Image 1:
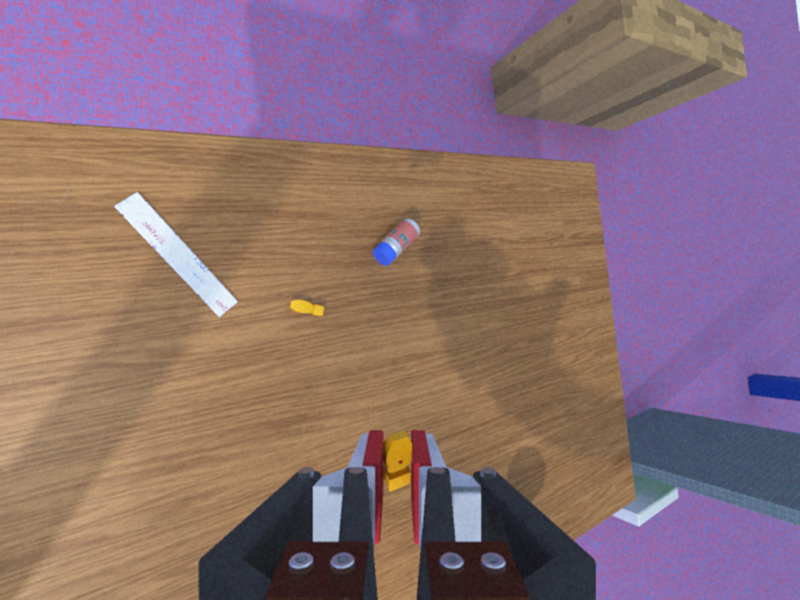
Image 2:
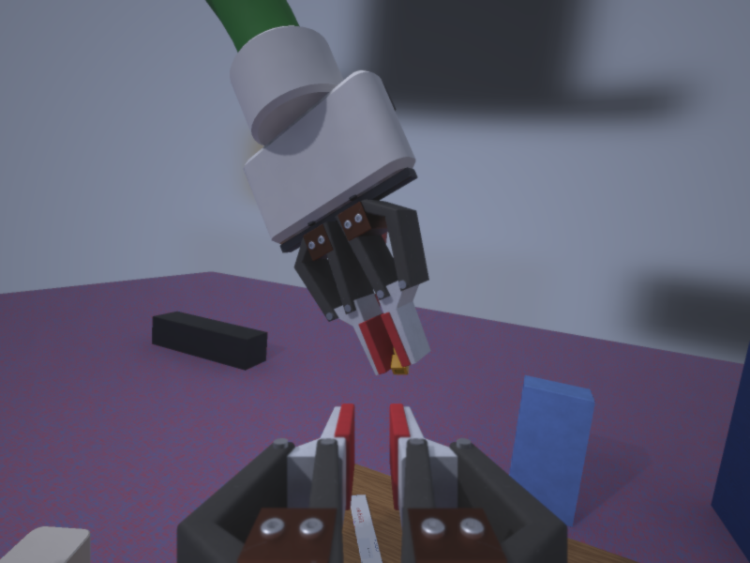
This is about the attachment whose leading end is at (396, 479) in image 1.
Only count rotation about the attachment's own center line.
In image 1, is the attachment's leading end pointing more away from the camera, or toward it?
away
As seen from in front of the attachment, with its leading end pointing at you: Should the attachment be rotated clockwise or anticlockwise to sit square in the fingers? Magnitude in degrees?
23° anticlockwise
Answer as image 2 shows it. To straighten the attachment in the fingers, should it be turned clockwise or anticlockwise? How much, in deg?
23° anticlockwise
